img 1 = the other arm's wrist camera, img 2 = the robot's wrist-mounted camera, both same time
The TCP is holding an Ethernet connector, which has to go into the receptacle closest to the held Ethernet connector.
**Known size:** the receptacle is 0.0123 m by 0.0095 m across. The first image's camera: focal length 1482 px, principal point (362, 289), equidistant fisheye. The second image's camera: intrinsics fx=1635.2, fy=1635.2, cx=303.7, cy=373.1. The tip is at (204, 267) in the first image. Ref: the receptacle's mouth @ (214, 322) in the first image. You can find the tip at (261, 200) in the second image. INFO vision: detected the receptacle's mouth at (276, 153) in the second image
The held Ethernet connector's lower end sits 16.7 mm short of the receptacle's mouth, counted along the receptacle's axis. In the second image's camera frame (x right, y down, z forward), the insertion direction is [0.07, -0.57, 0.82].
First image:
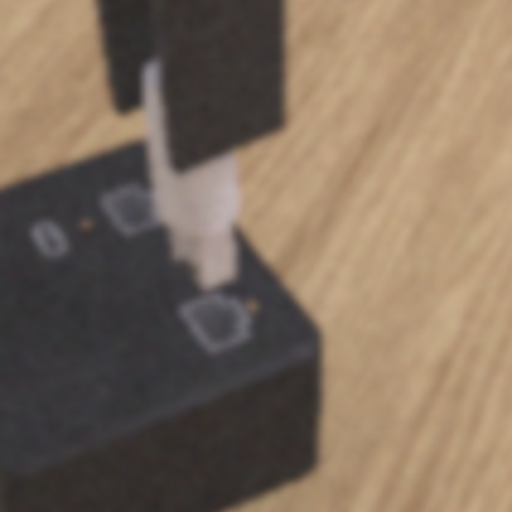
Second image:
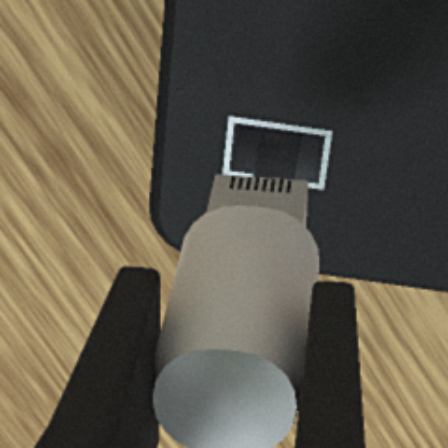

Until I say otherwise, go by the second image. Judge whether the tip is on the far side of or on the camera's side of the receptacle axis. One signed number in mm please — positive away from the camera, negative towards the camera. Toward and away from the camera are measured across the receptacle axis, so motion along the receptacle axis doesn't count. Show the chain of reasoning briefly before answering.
The second image: tip at (261, 200), receptacle at (276, 153)
The first image: tip at (204, 267), receptacle at (214, 322)
Let g be the gap along the axis, d the offset away from the second image's camera, and s the offset to the right in the second image
s ≈ -0.8 mm
In the second image it looks 6.1 mm out along the axis: 0.46 g + 0.89 d = 6.1
In the first image it looks 10.8 mm out along the axis: 0.71 g + 0.26 d + 0.66 s = 10.8
Solving: g = 16.6 mm, d = -1.7 mm
Answer: -1.7
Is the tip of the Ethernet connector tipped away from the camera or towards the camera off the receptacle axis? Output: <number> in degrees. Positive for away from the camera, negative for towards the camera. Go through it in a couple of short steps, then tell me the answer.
If it were straight, the Ethernet connector would be seen about 29° from end-on
It's seen about 27° from end-on
Its rear end leans 29 - 27 = 2° towards the camera, so its tip points away from the camera
Answer: 2
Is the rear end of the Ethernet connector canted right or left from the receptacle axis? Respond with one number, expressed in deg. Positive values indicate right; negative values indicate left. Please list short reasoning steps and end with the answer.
Tip at (261, 200)
30 mm back along its center line: (238, 324)
If it were straight, that would be at (235, 330)
The difference has a component of 1.9 px right
At about 9.09 px/mm, that's 1.9 / 9.09 = 0.2 mm
Its rear end leans asin(0.2 / 30) = 0° that way
Answer: 0
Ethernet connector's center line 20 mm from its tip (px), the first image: (195, 188)
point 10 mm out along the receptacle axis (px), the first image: (212, 286)
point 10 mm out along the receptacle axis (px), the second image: (270, 188)
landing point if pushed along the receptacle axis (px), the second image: (273, 140)
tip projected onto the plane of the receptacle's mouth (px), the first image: (207, 327)
